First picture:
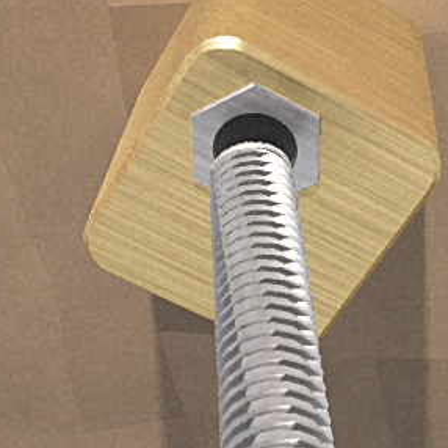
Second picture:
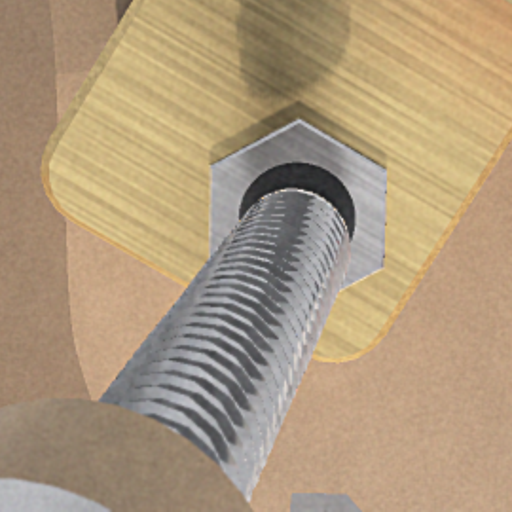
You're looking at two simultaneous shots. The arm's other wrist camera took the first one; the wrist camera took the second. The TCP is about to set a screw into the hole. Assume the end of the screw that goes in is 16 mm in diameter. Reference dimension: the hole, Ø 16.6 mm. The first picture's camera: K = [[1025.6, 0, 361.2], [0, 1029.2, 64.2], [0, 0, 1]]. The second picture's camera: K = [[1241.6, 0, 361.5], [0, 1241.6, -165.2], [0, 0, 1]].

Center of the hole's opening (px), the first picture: [255, 150]
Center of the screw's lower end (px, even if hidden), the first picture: [251, 173]
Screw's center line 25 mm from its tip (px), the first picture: [259, 265]
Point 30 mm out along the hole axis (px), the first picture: [239, 240]
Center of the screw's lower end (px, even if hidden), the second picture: [294, 245]
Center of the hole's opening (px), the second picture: [297, 218]
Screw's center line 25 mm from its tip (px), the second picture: [254, 313]
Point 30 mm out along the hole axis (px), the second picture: [286, 323]
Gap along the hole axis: 9 mm
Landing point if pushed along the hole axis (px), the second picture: [297, 218]
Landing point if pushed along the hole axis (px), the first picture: [255, 150]
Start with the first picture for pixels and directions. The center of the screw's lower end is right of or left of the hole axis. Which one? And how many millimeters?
0 mm
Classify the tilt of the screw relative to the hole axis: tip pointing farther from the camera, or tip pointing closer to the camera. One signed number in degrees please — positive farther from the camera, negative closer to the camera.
-5
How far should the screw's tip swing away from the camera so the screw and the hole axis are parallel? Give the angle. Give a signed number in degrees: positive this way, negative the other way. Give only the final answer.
5
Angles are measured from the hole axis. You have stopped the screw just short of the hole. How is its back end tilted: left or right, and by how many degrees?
Right, 9°
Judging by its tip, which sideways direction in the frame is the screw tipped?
Left
